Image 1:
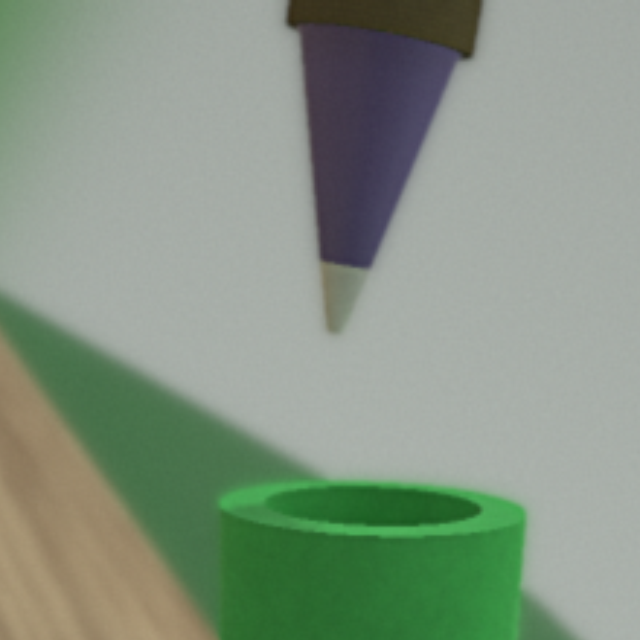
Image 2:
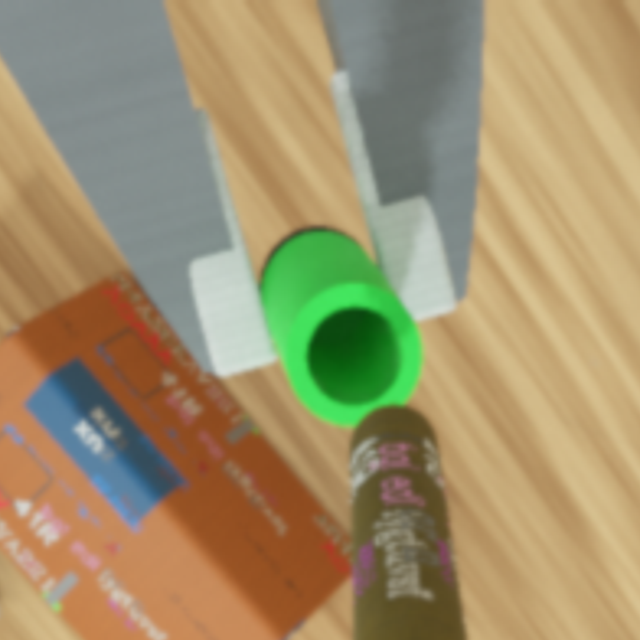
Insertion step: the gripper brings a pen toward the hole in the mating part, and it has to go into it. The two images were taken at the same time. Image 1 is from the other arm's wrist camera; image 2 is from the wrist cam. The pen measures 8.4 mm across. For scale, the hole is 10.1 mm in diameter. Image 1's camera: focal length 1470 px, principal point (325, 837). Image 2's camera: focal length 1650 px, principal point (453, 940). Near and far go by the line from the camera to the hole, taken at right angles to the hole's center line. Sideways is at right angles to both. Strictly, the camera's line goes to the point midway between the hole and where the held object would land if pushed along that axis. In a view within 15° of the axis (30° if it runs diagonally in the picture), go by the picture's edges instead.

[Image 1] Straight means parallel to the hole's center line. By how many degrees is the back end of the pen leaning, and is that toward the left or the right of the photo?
7°, toward the right.
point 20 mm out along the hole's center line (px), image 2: (384, 411)
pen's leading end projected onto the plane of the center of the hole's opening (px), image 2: (380, 389)
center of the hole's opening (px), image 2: (354, 356)
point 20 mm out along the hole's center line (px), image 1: (392, 7)
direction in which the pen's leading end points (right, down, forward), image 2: [-0.06, -0.57, 0.82]

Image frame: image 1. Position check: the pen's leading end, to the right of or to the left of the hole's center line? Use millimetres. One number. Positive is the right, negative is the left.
-2.0

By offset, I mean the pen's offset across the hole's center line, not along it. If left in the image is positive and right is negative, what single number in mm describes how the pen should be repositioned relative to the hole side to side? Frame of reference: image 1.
-2.0 mm

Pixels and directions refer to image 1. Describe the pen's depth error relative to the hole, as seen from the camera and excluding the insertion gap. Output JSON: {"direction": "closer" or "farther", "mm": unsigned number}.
{"direction": "farther", "mm": 3.7}

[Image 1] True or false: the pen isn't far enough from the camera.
False
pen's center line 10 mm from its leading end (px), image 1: (371, 96)
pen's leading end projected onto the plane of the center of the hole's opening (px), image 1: (329, 489)
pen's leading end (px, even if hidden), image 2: (390, 408)
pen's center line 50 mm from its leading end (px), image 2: (408, 613)
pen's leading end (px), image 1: (334, 334)

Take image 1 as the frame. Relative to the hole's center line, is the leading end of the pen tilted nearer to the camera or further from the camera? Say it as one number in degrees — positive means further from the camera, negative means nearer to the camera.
0
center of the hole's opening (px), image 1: (372, 504)
